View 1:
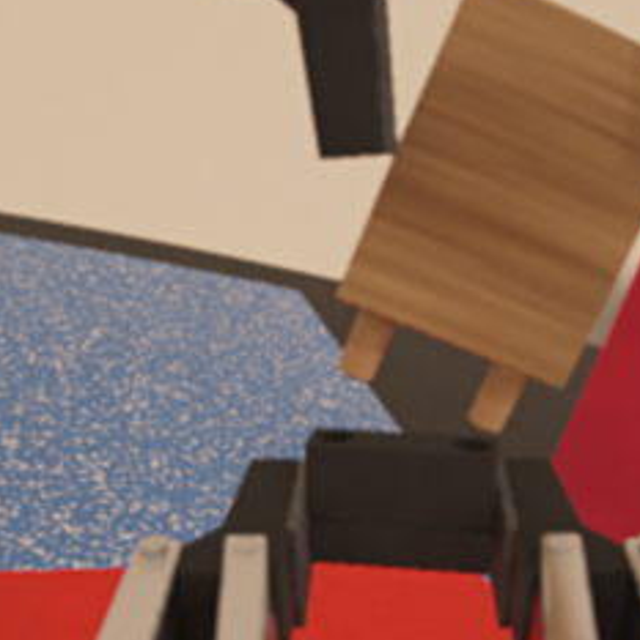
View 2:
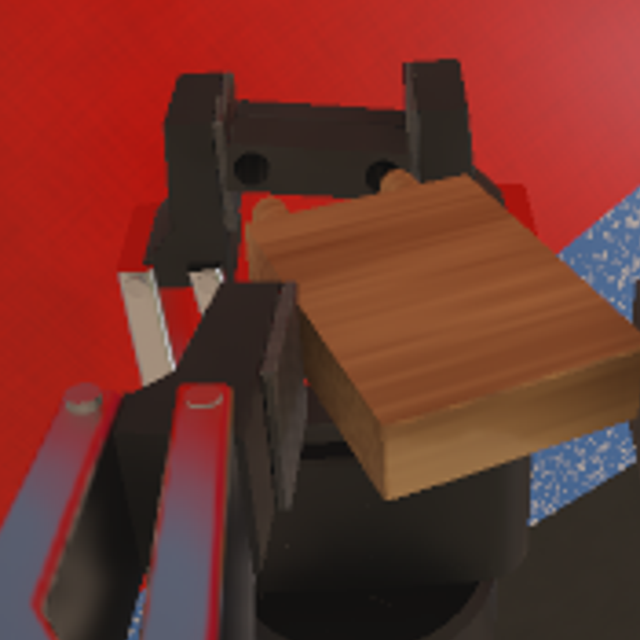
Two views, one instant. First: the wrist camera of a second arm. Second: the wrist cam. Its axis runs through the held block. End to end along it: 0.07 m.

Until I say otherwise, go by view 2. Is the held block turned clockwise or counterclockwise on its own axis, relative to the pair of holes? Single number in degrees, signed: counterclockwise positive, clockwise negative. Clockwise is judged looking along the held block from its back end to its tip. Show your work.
Across its tip, its midline runs from (251, 215) to (409, 180)
Matched to the pair of holes, that would run from (250, 206) to (409, 189)
So it's rolled about 7° counterclockwise
=> 7

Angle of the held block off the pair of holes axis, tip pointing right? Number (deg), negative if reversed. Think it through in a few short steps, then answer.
Tip at (332, 197)
50 mm back along its center line: (457, 344)
If it were straight, that would be at (330, 350)
The difference has a component of 128.3 px right
At about 7.0 px/mm, that's 128.3 / 7.0 = 18.3 mm
Its back end leans asin(18.3 / 50) = 21° that way, so its tip points left
=> -21

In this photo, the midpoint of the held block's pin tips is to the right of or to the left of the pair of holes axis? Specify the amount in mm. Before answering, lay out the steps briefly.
Tip at (332, 197), pair of holes at (317, 173)
Gap along the axis ≈ 8.2 mm
Pushed straight in, it lands at (332, 178)
Its miss has a component of 14.8 px right
Scale that way ≈ 5.39 px/mm
Offset = 14.8 / 5.39 = 2.7 mm
=> Right, 2.7 mm
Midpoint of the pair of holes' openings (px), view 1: (403, 441)
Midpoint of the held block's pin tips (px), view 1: (419, 399)
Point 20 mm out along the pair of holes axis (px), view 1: (405, 331)
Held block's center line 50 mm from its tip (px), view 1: (540, 133)
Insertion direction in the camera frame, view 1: [-0.02, 0.92, 0.40]
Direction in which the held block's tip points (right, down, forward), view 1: [-0.38, 0.83, 0.41]
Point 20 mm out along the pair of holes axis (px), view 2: (315, 221)
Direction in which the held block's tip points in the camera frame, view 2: [-0.45, -0.47, 0.76]
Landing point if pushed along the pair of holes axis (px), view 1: (418, 443)

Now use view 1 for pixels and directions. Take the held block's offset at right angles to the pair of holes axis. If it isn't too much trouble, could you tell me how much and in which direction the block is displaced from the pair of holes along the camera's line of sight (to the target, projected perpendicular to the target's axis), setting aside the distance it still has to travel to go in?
1.3 mm toward the camera

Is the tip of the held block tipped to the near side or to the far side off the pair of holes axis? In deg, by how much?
Far side, 2°

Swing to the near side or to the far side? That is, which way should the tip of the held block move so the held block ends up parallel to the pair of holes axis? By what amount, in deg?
Near side, 2°
